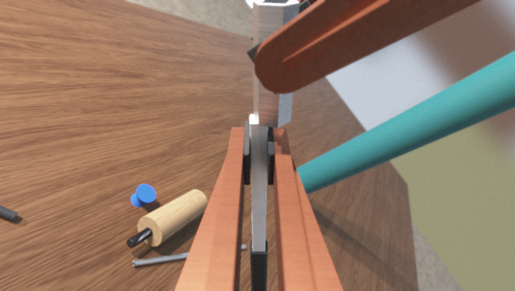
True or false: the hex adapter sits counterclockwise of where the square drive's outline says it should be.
False.
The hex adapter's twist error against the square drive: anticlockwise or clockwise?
The twist error is clockwise.
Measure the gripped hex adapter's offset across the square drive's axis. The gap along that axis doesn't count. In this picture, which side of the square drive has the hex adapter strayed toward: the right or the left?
It has strayed toward the right.
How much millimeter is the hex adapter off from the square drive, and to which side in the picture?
5 mm to the right
